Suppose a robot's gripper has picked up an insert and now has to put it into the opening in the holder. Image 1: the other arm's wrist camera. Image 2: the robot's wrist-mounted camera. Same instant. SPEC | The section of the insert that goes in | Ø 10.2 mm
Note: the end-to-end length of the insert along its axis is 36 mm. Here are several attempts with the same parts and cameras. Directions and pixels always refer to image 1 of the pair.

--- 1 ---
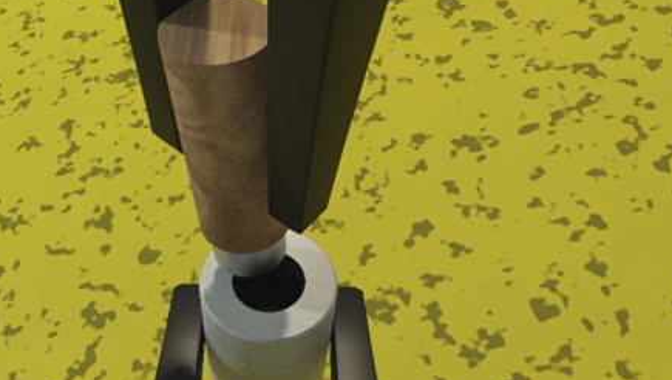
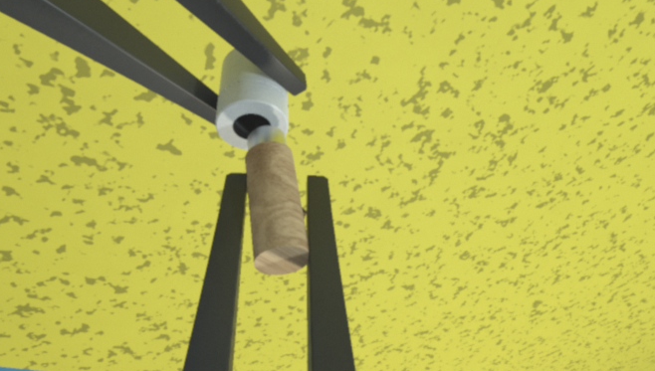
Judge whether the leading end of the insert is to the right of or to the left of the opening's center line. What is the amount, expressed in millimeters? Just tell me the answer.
Left, 2.6 mm

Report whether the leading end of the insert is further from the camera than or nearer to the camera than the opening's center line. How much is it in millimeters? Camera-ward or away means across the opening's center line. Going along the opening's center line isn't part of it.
Further, 2.9 mm

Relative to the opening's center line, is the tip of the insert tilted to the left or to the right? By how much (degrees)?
Right, 5°

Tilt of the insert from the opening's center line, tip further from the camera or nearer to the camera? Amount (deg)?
Nearer, 4°

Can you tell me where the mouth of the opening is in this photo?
(268, 280)

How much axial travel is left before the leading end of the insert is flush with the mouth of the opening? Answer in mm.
3.5 mm

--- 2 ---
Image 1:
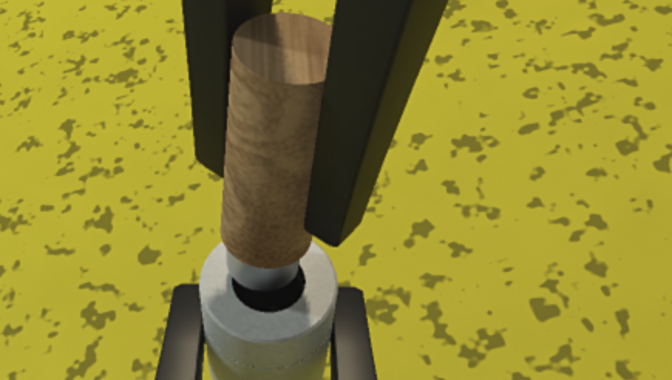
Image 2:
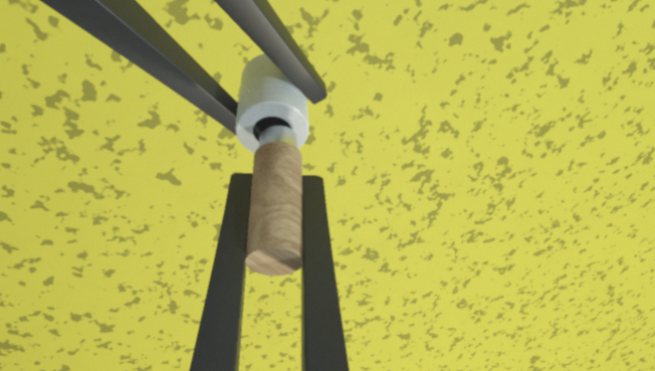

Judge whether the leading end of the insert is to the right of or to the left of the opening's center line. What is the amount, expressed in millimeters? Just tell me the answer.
Left, 1.0 mm

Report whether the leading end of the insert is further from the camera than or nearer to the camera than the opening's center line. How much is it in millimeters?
Further, 1.6 mm

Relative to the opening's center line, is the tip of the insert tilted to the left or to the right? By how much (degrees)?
Left, 4°

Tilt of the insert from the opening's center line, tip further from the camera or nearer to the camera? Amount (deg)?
Nearer, 4°

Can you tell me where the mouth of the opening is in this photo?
(268, 280)

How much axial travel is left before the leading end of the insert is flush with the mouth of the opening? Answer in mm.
1.9 mm

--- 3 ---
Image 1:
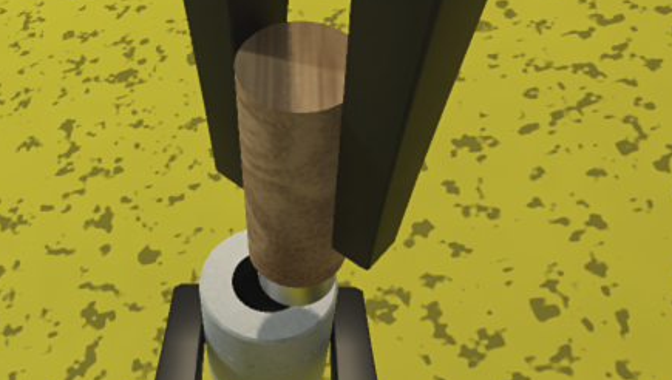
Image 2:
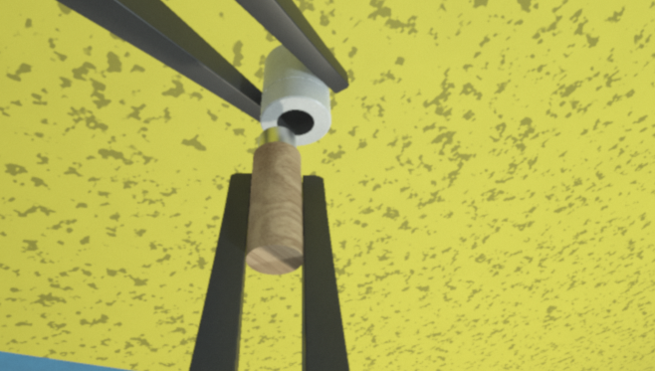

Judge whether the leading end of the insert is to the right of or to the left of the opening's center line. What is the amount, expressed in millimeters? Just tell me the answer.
Right, 3.8 mm

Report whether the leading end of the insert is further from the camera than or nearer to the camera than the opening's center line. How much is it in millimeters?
Nearer, 3.0 mm

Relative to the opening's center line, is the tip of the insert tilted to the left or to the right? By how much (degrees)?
Right, 2°

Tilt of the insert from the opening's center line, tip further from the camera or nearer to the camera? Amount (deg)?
Further, 1°

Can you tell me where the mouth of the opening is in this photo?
(268, 280)

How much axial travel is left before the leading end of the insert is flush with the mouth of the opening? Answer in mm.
6.5 mm

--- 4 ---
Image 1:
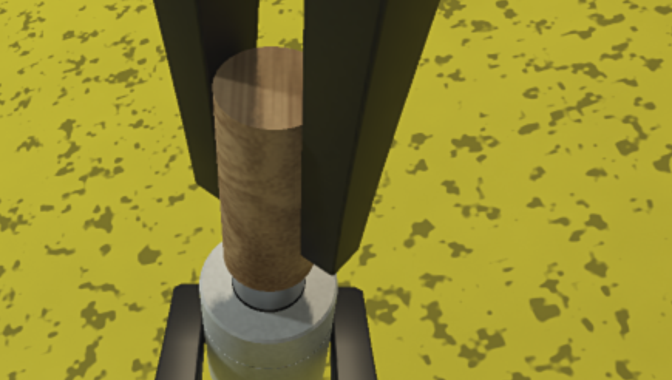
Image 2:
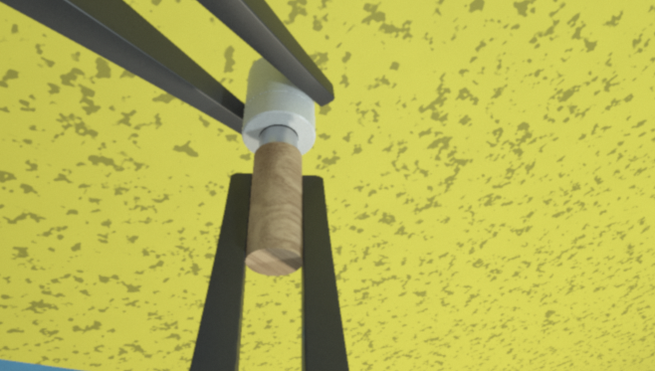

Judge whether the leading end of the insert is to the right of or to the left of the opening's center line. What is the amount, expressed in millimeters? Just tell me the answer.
0.0 mm

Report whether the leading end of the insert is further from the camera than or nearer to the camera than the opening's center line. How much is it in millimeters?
0.0 mm

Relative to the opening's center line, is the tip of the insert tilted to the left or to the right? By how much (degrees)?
0°

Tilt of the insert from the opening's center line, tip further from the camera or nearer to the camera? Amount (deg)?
0°

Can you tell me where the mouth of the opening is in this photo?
(268, 280)

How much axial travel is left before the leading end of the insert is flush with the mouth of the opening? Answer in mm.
0.1 mm
